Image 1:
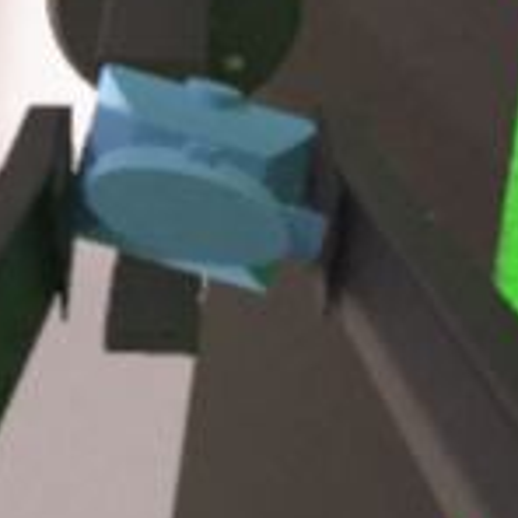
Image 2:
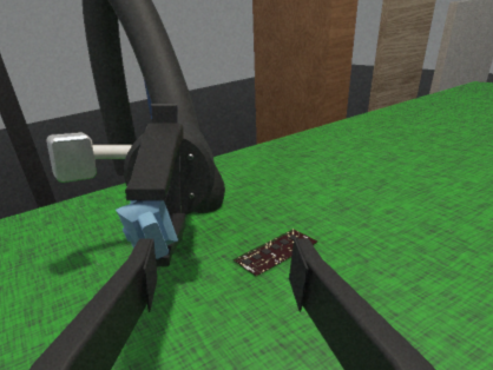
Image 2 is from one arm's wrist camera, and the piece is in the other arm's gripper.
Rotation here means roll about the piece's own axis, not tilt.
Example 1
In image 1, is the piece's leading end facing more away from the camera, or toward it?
away

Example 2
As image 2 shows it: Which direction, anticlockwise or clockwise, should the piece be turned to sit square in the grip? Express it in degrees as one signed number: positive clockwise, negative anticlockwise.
+16
